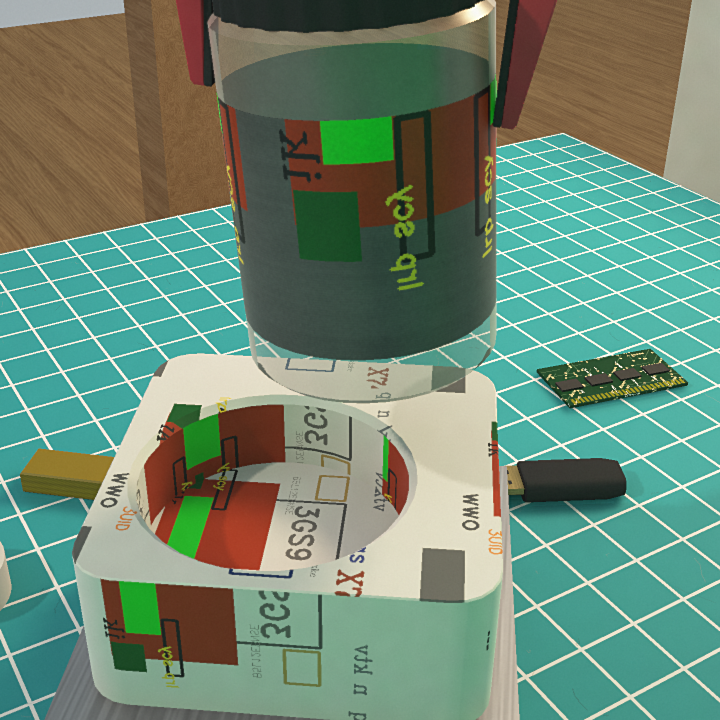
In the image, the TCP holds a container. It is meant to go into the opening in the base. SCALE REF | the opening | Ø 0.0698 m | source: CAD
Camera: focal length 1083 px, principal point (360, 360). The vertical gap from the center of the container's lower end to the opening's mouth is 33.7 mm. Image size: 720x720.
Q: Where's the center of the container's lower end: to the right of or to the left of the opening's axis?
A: Right
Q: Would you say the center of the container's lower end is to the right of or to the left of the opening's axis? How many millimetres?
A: 25.4 mm right
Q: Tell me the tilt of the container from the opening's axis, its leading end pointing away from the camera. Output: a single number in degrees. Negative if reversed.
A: -1.6
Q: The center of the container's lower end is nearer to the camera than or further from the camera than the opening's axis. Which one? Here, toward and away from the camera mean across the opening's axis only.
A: Further
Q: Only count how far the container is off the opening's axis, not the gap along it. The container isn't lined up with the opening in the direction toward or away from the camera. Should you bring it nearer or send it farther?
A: Nearer
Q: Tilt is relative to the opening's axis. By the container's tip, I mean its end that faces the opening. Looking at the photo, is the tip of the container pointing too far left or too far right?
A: It's pointing too far right.
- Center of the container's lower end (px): (373, 342)
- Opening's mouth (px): (273, 472)
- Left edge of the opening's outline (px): (136, 474)
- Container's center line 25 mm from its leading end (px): (367, 249)
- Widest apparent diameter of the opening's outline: 274 px
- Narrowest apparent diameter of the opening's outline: 165 px
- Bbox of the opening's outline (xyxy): [136, 398, 409, 565]
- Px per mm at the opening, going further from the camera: 2.4
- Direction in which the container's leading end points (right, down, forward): [0.06, 0.87, 0.49]
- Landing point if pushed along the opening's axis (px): (371, 453)
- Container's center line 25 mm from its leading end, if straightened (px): (374, 250)
